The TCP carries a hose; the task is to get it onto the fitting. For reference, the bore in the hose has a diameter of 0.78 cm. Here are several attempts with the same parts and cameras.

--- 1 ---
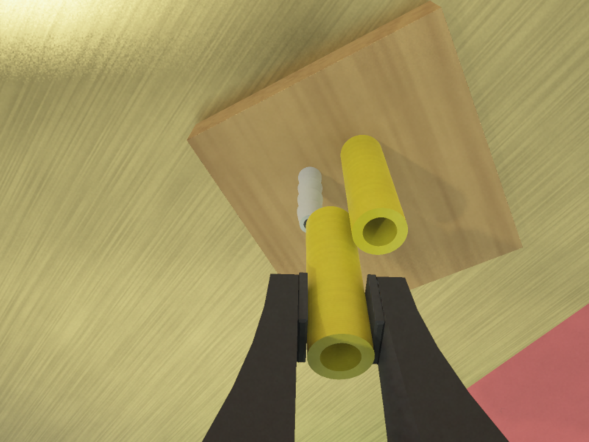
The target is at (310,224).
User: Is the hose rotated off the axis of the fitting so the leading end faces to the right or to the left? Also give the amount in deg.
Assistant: 0°
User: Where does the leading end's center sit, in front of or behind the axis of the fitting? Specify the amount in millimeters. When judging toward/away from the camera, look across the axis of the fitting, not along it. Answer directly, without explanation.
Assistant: 0.4 mm behind
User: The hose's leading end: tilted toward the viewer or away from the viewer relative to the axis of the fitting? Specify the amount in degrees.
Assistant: 2° toward
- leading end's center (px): (329,225)
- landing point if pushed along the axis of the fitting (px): (329,224)

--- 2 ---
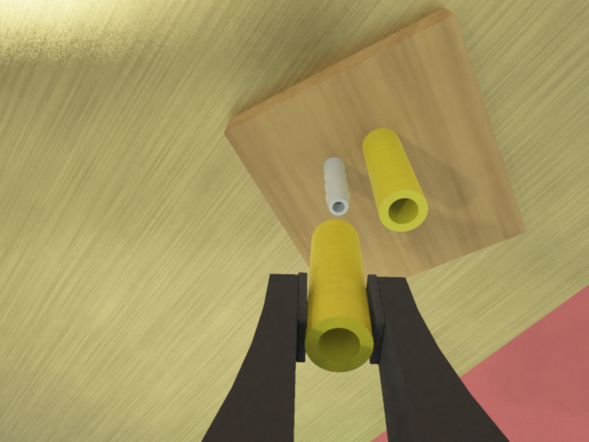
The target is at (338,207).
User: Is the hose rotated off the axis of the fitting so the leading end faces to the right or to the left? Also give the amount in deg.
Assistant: 1° right
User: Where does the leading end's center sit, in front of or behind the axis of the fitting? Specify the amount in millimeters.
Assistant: 0.5 mm behind
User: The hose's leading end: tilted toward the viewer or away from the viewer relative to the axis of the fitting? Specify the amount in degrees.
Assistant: 8° away
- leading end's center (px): (335,240)
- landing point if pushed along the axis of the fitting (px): (332,209)

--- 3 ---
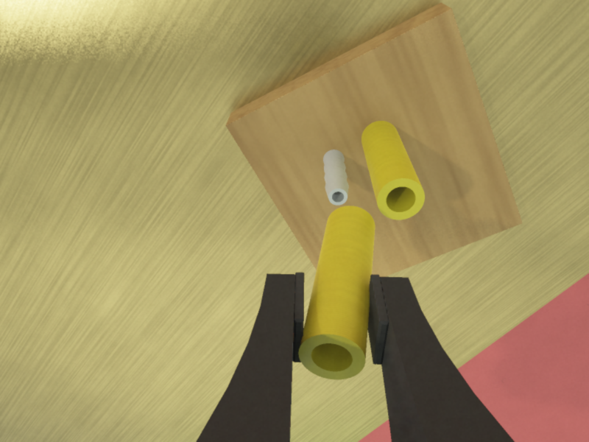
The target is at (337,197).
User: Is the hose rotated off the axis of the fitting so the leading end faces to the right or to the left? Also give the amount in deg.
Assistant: 9° right
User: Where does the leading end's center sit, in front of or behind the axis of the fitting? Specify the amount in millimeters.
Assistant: 2.9 mm in front
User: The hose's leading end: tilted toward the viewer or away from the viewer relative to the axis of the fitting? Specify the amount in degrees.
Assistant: 1° toward
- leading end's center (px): (350,225)
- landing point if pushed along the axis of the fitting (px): (345,187)

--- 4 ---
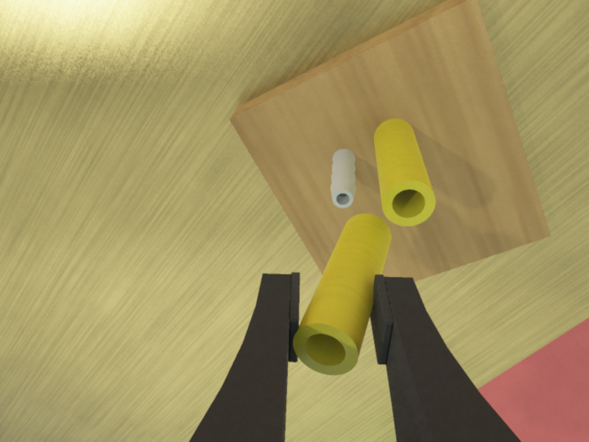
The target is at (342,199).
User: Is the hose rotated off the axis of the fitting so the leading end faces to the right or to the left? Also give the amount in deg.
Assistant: 12° right
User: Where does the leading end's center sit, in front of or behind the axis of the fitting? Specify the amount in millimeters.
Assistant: 4.7 mm behind
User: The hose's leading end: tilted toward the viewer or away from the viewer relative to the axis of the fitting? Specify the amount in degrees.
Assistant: 2° away
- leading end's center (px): (367,234)
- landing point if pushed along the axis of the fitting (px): (366,213)

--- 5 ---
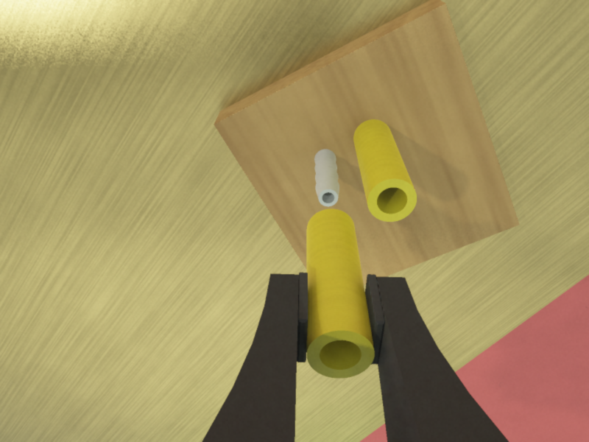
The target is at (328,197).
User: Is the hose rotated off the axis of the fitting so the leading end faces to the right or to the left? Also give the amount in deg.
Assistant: 0°
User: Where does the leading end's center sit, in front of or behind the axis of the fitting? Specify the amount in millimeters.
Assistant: 0.0 mm
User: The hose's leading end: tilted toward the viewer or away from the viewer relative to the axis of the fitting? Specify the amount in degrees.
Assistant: 0°
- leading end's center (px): (330,228)
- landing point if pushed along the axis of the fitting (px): (328,197)

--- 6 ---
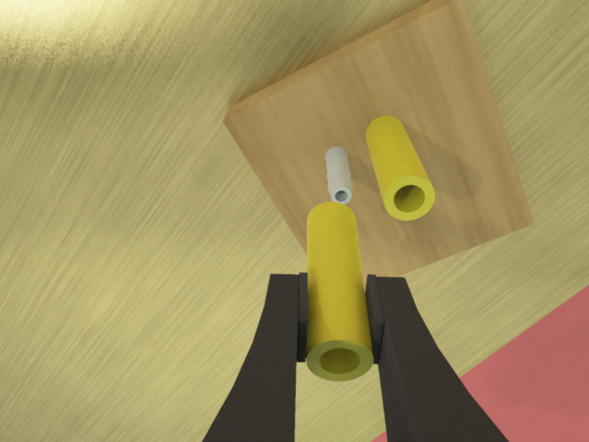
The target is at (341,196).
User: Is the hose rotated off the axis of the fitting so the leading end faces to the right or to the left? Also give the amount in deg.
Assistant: 1° right
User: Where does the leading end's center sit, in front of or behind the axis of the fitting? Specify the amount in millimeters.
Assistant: 0.7 mm in front
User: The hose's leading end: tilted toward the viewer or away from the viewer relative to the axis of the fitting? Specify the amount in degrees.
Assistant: 5° toward
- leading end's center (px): (331,220)
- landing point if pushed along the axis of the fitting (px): (329,195)

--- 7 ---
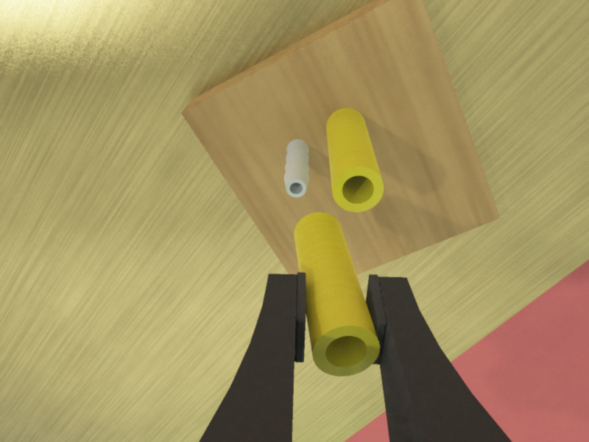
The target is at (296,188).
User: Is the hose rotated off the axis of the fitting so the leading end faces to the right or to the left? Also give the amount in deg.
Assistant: 6° left
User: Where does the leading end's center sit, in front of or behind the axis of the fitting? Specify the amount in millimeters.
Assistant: 6.1 mm behind
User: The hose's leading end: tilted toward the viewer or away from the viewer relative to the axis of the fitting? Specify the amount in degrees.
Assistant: 3° away
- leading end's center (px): (317,232)
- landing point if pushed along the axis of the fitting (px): (316,207)

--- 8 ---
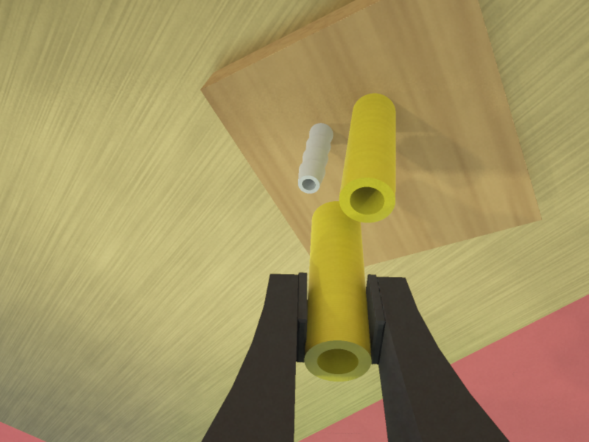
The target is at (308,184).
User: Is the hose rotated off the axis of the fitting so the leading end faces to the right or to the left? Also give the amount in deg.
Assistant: 6° left
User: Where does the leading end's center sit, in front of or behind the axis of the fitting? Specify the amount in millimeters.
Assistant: 4.8 mm behind
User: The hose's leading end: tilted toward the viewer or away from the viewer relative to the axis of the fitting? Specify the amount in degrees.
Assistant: 2° away
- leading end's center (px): (336,220)
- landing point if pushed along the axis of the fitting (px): (338,205)
